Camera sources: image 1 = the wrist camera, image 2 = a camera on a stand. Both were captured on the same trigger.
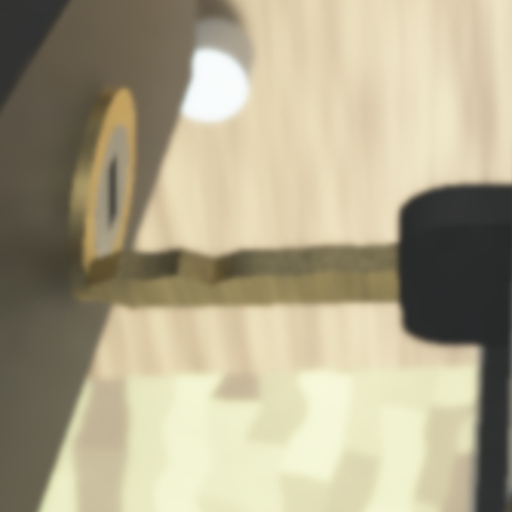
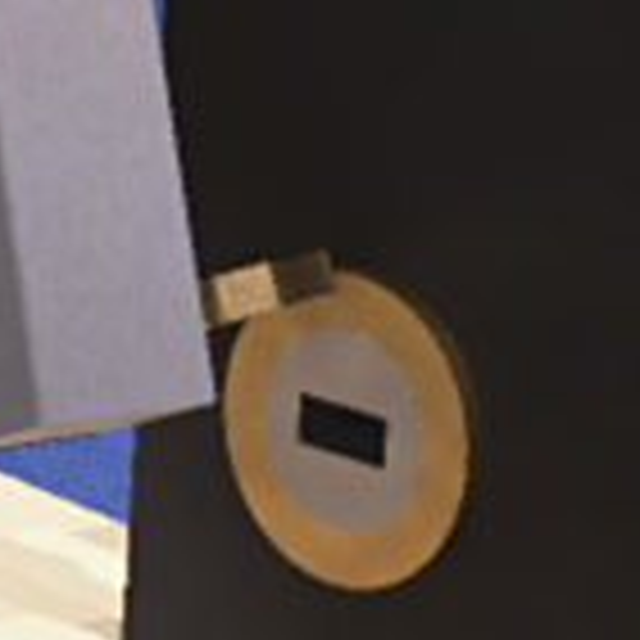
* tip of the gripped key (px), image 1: [90, 279]
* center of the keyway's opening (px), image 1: [112, 192]
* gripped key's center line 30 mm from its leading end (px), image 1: [441, 271]
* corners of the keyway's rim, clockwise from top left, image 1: [116, 150], [116, 212], [108, 234], [107, 170]
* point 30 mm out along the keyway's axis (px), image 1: [437, 214]
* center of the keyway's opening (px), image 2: [342, 430]
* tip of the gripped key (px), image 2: [319, 274]
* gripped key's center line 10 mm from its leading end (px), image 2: [213, 302]
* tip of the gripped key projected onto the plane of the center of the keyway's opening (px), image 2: [323, 274]
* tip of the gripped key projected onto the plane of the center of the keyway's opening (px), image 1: [86, 278]

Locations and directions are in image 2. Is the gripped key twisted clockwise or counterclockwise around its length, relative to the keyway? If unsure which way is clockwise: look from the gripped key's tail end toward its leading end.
counterclockwise

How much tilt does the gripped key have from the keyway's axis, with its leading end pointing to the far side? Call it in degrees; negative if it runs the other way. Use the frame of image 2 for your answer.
5

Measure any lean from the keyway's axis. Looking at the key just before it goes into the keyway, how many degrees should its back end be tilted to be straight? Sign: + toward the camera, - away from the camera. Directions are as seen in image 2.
-5°

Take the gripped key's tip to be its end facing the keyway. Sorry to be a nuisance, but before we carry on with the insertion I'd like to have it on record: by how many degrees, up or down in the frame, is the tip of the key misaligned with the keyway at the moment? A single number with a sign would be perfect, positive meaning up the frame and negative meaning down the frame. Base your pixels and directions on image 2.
+3°

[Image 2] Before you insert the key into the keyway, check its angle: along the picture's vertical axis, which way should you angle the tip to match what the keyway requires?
Down

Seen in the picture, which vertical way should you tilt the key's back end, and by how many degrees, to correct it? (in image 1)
Down, 5°

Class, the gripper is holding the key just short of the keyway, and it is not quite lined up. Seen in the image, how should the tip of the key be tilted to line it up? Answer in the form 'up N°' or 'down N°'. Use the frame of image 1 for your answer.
up 5°
